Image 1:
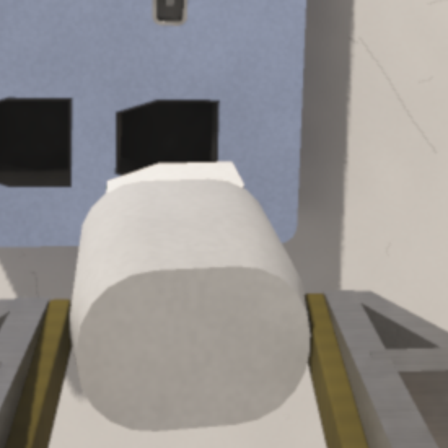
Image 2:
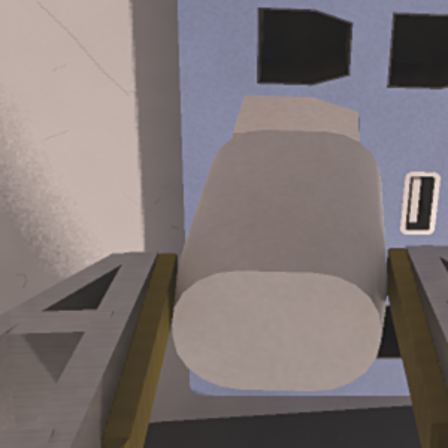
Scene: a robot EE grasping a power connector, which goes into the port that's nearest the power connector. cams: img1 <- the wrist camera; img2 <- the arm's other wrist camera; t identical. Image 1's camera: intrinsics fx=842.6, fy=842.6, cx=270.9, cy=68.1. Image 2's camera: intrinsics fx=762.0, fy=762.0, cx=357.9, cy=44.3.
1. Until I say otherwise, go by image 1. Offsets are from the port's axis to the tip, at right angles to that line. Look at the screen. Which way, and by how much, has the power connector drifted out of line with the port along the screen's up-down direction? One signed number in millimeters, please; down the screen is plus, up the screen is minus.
+1.0 mm
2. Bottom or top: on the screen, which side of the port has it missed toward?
bottom
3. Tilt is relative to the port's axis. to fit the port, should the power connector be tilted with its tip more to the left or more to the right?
right
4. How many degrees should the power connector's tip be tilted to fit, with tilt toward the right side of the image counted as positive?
3°
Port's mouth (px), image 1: [167, 143]
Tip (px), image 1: [170, 214]
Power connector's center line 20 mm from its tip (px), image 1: [182, 277]
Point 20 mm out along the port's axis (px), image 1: [168, 175]
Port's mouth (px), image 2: [304, 47]
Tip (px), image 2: [301, 139]
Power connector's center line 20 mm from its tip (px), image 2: [289, 230]
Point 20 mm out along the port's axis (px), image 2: [302, 98]
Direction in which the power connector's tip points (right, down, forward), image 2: [-0.01, -0.38, 0.93]
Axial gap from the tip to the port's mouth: 34.3 mm
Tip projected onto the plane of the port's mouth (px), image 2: [304, 42]
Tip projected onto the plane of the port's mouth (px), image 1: [167, 149]
